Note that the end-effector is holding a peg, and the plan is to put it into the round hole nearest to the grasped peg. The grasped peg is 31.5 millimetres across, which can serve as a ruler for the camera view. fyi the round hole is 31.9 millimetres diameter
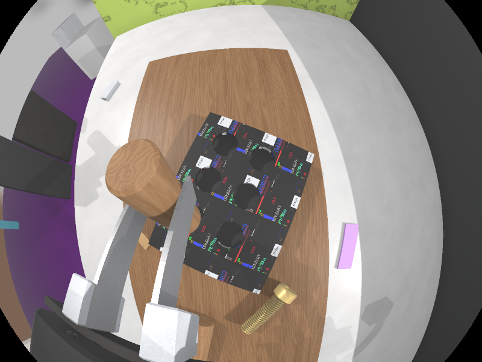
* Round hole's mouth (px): (191, 217)
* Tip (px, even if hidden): (184, 218)
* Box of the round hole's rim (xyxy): [178, 204, 204, 230]
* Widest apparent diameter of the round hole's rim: 27 px
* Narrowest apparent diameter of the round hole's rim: 25 px
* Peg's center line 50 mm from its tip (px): (161, 197)
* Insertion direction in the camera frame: [-0.02, 0.18, 0.98]

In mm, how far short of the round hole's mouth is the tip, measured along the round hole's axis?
Unclear at this size: roughly 31 to 52 mm. A closer look would help.
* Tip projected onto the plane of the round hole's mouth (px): (196, 217)
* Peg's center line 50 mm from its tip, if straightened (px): (160, 220)

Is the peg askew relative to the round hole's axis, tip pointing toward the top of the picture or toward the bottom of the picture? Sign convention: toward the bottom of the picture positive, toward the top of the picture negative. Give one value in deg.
17.0

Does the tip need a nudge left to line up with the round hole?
Yes

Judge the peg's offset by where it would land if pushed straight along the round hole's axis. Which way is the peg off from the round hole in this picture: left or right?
right

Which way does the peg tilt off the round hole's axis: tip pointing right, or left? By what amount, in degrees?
Right, 1.1°
